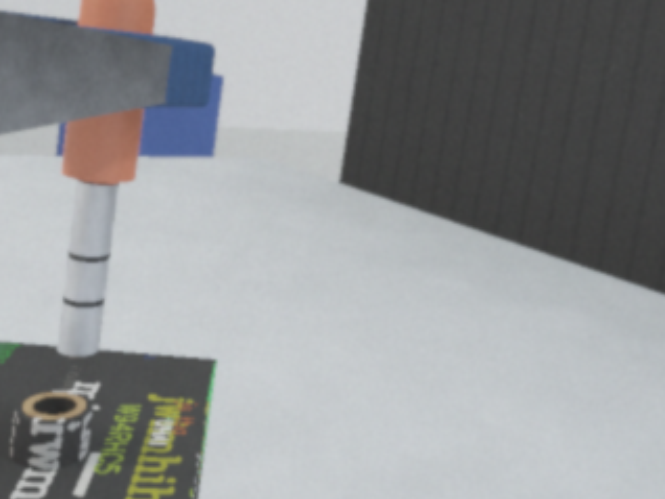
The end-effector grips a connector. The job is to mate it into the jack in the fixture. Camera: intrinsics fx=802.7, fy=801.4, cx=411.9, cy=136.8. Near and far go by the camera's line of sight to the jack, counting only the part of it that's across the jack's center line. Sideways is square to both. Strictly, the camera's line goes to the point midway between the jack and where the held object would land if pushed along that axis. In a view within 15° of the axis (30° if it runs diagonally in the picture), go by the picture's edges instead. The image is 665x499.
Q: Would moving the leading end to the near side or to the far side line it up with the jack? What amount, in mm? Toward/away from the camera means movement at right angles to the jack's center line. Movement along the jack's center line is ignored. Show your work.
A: Leading end at [77, 353], jack at [54, 405]
Gap along the axis ≈ 7.3 mm
Pushed straight in, it lands at [72, 395]
Its miss has a component of 9.6 px to the far side
Scale that way ≈ 2.85 px/mm
Offset = 9.6 / 2.85 = 3.4 mm
Final answer: 3.4 mm to the near side
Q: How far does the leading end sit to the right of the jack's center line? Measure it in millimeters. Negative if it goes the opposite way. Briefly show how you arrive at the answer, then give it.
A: Leading end at [77, 353], jack at [54, 405]
Gap along the axis ≈ 7.3 mm
Pushed straight in, it lands at [72, 395]
Its miss has a component of 16.8 px right
Scale that way ≈ 6.68 px/mm
Offset = 16.8 / 6.68 = 2.5 mm
Final answer: 2.5
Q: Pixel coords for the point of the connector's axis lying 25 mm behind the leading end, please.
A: [95, 205]
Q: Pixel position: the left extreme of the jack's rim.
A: [32, 406]
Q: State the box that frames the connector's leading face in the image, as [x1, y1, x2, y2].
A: [63, 348, 92, 359]
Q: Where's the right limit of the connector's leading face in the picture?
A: [92, 353]
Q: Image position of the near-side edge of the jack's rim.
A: [53, 415]
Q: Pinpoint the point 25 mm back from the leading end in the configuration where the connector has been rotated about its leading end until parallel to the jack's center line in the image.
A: [95, 205]
